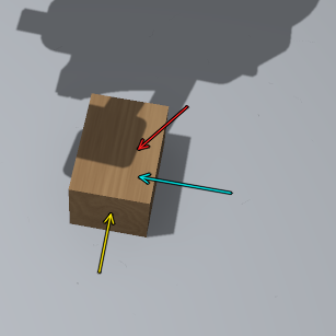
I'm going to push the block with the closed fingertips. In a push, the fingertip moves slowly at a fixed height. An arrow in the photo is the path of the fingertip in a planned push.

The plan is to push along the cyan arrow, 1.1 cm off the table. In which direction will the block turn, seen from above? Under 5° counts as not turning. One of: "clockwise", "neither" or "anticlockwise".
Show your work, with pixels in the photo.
The push goes from [230, 193] to [140, 177].
In the photo, it goes mostly left.
The center of mass is at [118, 165]. Projected to the push's height, it's at [118, 173].
The push's line passes through the center of mass.
Pushing left, through the center of mass, slides it with almost no turn.
Answer: neither
